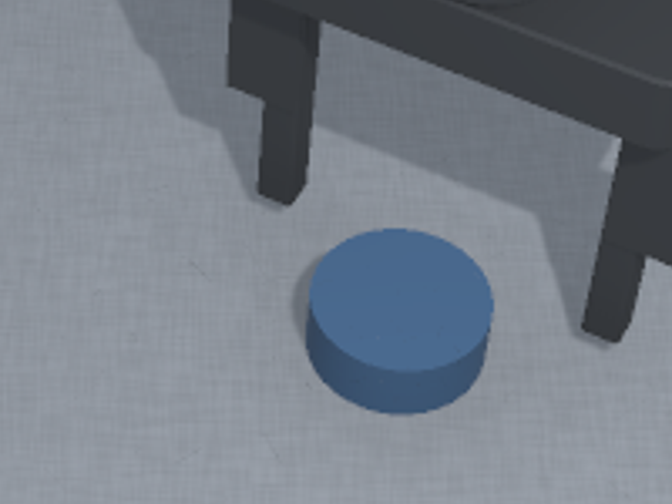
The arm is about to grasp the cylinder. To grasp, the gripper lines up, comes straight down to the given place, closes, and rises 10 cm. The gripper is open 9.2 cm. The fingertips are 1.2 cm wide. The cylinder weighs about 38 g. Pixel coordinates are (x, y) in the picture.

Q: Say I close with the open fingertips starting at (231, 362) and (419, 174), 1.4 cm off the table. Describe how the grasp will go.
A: A finger catches its edge, and pushes it aside.
